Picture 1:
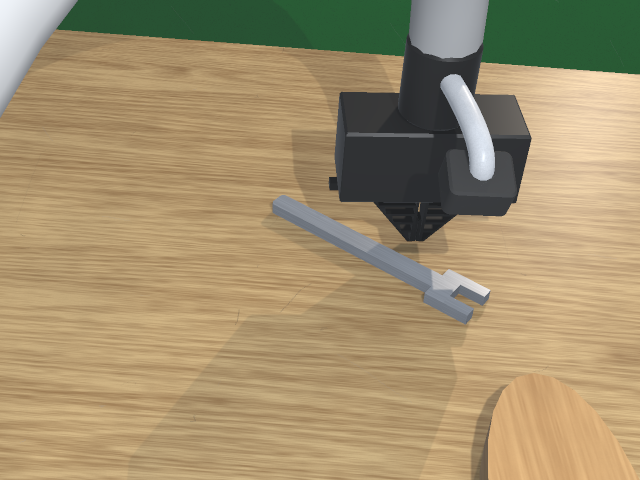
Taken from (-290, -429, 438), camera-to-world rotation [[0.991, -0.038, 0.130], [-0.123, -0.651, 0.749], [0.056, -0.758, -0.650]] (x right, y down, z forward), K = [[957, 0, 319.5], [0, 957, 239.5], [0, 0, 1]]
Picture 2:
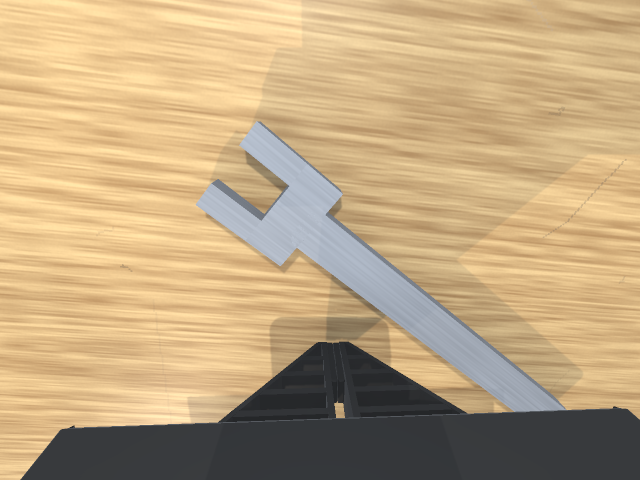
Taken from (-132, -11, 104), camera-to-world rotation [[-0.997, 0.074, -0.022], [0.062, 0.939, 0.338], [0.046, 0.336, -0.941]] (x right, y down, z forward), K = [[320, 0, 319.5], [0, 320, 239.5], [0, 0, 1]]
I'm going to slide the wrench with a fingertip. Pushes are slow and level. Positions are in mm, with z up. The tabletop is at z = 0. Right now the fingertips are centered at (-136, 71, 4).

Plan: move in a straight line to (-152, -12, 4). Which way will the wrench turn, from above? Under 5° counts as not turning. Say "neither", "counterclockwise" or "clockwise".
clockwise

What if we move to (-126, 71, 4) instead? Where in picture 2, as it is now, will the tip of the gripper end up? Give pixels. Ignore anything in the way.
(307, 354)
